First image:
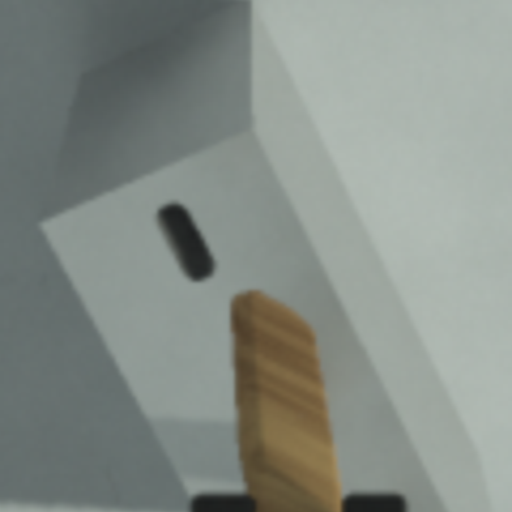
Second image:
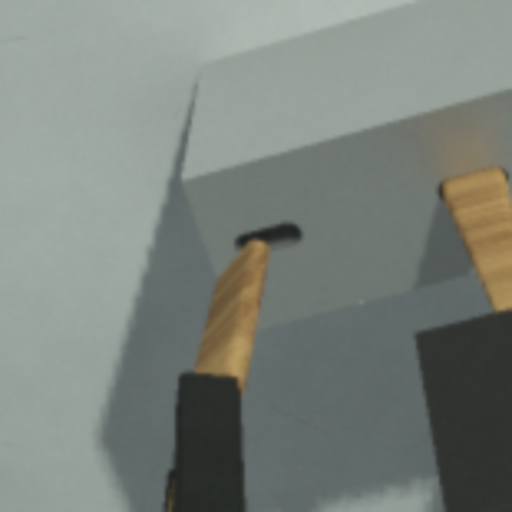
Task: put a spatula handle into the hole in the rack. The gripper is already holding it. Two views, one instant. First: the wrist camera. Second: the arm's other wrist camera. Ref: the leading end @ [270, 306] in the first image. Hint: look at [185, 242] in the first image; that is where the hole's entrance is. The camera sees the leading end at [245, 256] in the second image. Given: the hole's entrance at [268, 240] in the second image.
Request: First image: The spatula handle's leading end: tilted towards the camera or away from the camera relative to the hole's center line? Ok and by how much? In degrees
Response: away, 4°
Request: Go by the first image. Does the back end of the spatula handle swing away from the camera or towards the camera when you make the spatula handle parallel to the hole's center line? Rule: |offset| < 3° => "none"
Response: away
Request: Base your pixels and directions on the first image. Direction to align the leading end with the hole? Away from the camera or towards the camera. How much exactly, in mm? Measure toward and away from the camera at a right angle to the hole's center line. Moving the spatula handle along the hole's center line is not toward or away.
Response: away, 5 mm
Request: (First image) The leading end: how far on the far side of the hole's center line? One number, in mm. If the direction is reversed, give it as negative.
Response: -5
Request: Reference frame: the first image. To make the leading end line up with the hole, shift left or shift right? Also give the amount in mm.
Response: left, 12 mm
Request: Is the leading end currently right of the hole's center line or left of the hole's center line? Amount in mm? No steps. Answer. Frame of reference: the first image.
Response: right, 12 mm
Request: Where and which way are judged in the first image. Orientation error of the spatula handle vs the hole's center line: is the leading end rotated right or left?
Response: left
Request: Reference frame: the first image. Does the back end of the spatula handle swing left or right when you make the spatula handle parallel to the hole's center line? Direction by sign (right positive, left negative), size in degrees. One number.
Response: -2
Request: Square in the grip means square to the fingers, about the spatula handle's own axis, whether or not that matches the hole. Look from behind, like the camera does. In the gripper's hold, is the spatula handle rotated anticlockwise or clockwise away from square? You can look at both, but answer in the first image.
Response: It's rotated clockwise by 31 degrees.
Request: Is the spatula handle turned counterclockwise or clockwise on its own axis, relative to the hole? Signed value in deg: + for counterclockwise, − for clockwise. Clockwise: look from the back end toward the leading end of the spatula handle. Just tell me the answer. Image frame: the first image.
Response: +34
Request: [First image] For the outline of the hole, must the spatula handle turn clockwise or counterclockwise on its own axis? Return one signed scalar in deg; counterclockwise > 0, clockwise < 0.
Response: -34
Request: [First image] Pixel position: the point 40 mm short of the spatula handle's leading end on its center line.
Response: [290, 476]
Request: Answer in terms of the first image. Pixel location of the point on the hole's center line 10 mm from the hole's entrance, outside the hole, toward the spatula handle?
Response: [183, 275]
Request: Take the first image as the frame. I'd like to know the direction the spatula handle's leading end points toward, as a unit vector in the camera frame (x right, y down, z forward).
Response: [-0.07, -0.16, 0.98]
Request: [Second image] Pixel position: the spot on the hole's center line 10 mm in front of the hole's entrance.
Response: [267, 268]
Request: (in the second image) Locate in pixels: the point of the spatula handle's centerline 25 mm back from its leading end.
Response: [227, 339]
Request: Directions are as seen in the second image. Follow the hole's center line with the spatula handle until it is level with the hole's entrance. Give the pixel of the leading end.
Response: [250, 179]
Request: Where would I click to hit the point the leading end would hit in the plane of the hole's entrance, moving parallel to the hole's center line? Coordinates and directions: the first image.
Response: [267, 210]
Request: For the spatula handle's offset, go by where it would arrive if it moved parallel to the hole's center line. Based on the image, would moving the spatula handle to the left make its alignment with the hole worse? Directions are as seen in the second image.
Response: Yes
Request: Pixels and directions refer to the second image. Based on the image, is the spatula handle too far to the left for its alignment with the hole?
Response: Yes
